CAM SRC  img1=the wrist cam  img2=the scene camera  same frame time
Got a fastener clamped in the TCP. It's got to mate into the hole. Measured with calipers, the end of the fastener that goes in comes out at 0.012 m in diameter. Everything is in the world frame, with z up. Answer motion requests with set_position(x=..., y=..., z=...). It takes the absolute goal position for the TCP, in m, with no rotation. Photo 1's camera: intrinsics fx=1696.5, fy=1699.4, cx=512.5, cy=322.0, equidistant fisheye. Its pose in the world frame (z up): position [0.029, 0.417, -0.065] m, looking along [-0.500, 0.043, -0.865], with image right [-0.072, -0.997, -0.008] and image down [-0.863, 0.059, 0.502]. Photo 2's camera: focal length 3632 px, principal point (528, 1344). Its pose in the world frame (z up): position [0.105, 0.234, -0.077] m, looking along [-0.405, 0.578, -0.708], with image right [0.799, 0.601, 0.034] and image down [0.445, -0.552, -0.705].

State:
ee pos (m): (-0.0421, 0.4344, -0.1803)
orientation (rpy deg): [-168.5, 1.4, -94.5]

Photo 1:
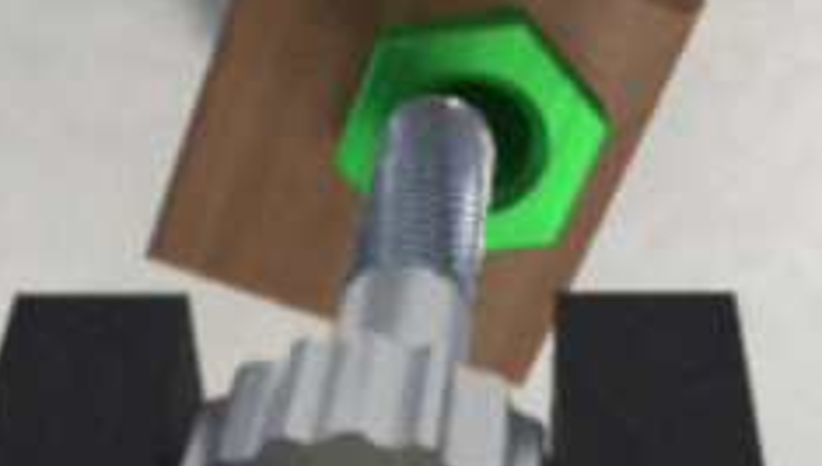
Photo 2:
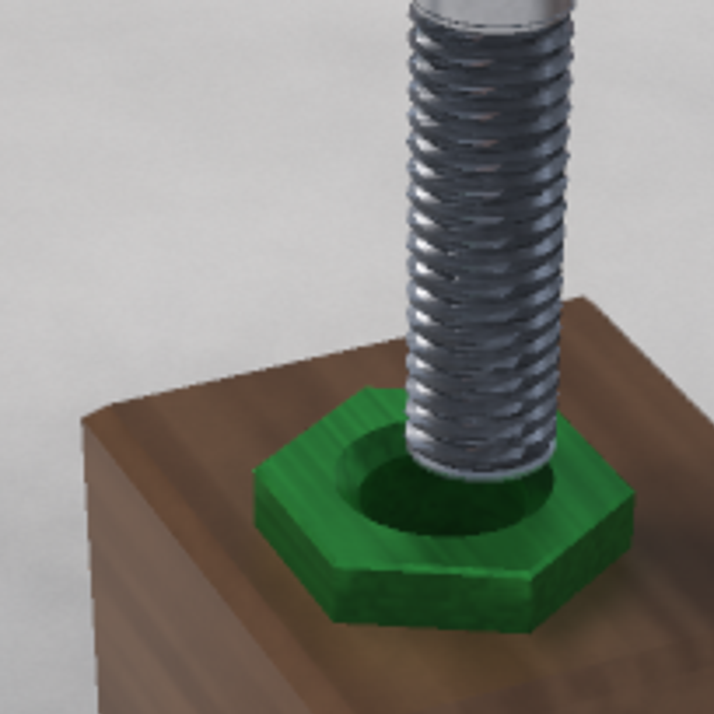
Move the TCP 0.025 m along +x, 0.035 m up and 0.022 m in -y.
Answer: set_position(x=-0.0171, y=0.4124, z=-0.1453)
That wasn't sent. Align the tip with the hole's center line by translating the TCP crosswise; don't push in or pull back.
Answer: set_position(x=-0.0430, y=0.4311, z=-0.1803)
